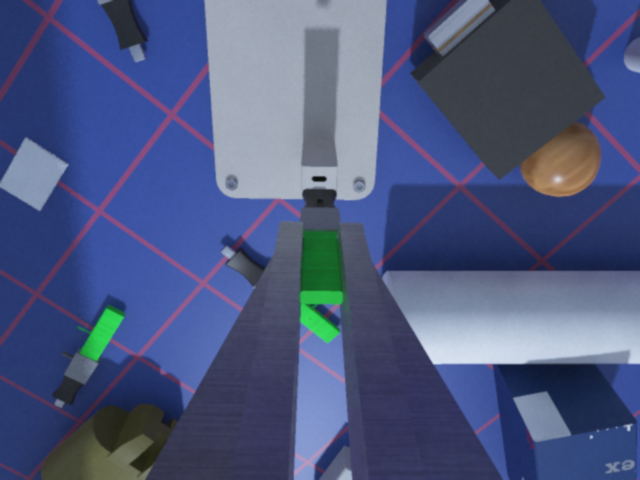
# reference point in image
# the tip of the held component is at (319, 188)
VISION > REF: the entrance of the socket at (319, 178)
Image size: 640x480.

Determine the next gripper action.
It's lined up and straight, so slide it straight in.
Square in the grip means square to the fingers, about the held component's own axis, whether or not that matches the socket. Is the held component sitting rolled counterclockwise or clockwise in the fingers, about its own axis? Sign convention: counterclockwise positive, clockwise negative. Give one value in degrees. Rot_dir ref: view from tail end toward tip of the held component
0
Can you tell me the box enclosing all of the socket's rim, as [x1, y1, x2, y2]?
[311, 175, 326, 181]
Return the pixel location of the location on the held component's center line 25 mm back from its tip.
(320, 224)
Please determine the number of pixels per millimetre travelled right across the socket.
3.4
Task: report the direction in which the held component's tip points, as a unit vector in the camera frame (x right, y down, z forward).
[-0.01, -0.42, 0.91]
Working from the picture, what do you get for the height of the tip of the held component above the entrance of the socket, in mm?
8.7 mm
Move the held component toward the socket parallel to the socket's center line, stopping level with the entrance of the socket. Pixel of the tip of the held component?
(319, 178)
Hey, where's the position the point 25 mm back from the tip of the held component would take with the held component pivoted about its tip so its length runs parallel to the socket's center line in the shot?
(320, 224)
